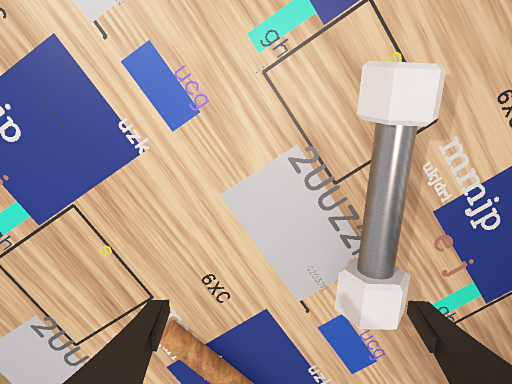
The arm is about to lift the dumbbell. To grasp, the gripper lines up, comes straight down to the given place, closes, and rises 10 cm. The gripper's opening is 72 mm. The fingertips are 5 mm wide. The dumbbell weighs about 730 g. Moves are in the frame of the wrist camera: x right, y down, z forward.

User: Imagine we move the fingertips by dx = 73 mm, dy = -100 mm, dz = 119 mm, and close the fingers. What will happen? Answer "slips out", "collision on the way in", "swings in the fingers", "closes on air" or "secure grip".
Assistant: swings in the fingers

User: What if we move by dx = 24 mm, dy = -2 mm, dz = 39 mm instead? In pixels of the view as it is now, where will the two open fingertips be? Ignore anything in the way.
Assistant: (250, 273) and (431, 273)
